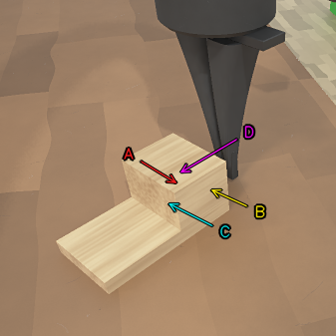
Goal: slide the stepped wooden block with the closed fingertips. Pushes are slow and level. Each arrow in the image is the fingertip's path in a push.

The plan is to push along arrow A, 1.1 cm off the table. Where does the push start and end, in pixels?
From (141, 161) to (175, 182)

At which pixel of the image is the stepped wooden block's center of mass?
(164, 199)

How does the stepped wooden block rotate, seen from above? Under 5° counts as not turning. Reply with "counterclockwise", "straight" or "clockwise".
clockwise
